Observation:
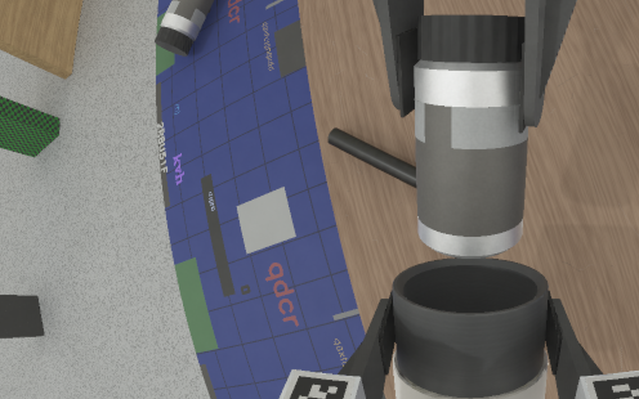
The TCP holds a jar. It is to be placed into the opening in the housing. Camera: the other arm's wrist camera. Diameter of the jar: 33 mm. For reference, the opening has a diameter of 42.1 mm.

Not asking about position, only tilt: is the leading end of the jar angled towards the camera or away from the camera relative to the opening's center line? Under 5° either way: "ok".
Away
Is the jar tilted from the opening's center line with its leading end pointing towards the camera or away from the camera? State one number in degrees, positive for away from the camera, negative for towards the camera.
+12
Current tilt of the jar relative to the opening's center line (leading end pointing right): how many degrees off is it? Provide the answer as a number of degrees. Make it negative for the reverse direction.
-1
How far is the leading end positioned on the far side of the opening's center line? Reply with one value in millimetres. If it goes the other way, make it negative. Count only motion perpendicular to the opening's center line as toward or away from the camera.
+6.2
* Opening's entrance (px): (470, 281)
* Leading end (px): (470, 236)
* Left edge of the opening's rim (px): (403, 280)
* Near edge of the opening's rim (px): (470, 309)
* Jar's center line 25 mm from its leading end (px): (471, 161)
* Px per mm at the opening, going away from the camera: 1.2
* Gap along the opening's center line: 13.1 mm
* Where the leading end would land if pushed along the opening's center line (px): (470, 274)
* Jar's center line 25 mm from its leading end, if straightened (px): (470, 158)
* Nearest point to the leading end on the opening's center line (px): (470, 241)
